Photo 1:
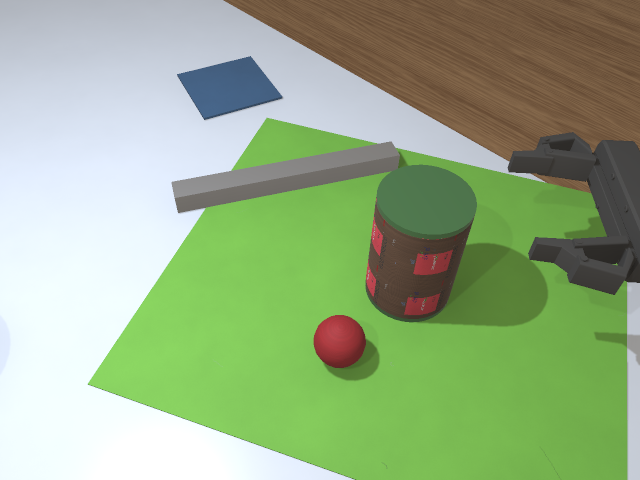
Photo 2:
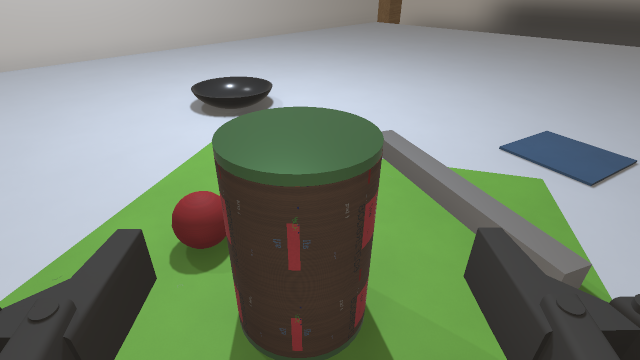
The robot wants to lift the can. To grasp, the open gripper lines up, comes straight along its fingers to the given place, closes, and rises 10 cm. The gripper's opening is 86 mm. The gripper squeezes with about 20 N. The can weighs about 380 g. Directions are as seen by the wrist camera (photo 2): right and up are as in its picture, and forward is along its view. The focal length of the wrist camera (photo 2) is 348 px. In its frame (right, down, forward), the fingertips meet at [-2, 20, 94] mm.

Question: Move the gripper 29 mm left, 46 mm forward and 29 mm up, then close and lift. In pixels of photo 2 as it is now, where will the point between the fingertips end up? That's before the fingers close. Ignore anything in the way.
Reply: [241, 158]

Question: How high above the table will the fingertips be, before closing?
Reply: 107 mm

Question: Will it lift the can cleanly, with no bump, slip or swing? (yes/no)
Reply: no
